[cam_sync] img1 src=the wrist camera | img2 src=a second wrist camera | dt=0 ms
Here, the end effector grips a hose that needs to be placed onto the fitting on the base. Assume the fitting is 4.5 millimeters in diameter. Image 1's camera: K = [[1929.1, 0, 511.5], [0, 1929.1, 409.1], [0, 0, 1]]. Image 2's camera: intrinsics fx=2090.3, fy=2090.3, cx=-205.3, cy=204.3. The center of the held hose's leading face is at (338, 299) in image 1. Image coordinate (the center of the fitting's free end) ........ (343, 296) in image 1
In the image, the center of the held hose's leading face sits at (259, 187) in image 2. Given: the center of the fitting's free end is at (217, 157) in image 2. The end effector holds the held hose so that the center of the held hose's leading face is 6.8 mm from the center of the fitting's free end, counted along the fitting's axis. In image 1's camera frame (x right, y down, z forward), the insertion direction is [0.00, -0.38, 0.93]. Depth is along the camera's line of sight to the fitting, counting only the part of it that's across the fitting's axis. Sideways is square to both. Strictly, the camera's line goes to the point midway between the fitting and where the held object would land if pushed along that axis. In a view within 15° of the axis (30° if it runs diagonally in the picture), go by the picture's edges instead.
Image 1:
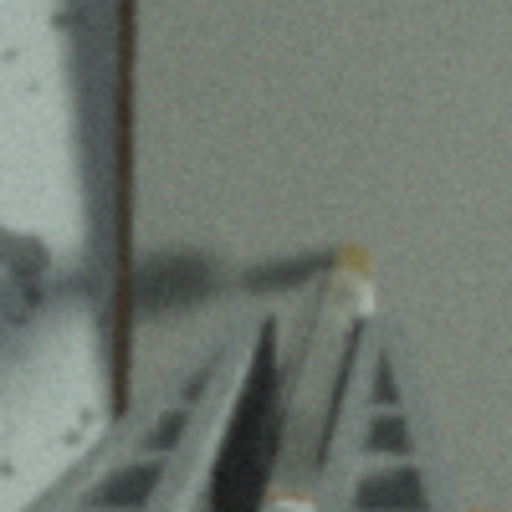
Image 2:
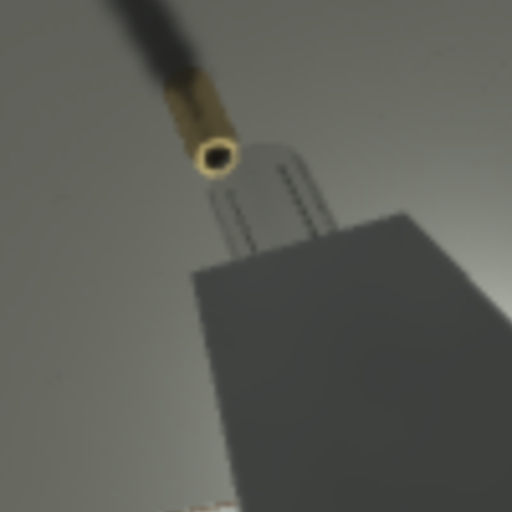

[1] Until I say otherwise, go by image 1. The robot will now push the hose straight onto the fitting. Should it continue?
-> No. Move the hose 2.0 mm further from the camera. Then push it straight on.
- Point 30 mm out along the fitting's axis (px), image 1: (318, 392)
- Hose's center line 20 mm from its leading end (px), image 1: (321, 362)
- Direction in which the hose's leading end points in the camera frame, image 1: [0.00, -0.38, 0.93]
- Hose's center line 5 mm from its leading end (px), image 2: (272, 216)
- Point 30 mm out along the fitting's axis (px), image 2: (297, 342)
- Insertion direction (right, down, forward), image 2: [0.00, -0.44, 0.90]
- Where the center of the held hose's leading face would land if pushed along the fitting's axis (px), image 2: (242, 151)
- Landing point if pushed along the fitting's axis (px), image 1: (343, 280)
